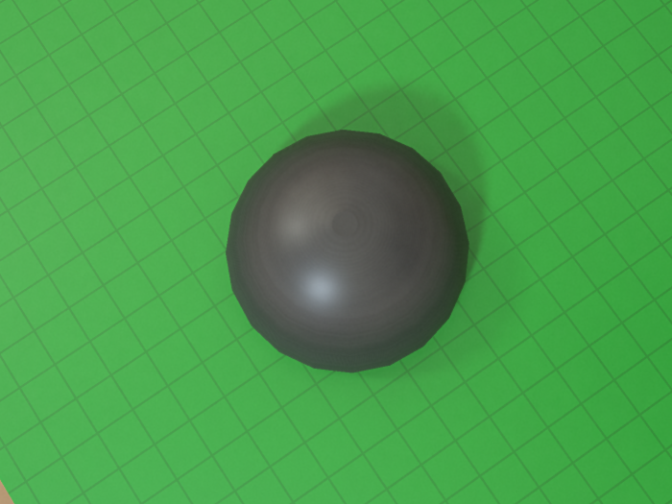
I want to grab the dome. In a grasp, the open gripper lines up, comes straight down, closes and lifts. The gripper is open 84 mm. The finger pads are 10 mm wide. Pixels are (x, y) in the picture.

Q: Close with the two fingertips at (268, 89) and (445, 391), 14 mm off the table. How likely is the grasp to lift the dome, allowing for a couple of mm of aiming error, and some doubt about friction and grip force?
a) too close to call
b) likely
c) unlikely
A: a
